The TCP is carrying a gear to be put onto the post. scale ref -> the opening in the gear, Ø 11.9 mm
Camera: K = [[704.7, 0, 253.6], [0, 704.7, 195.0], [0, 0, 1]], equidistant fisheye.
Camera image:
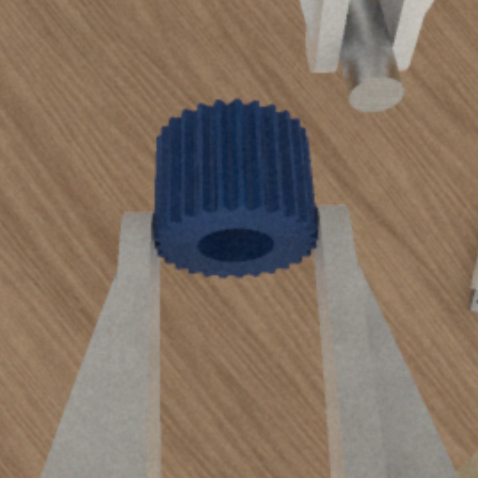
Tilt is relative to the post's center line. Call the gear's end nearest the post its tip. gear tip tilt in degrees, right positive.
3
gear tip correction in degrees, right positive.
-3
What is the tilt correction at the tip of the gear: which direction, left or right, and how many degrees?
Left, 3°
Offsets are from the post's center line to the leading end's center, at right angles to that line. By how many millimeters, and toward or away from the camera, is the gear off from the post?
11.7 mm toward the camera.
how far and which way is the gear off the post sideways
26.9 mm left
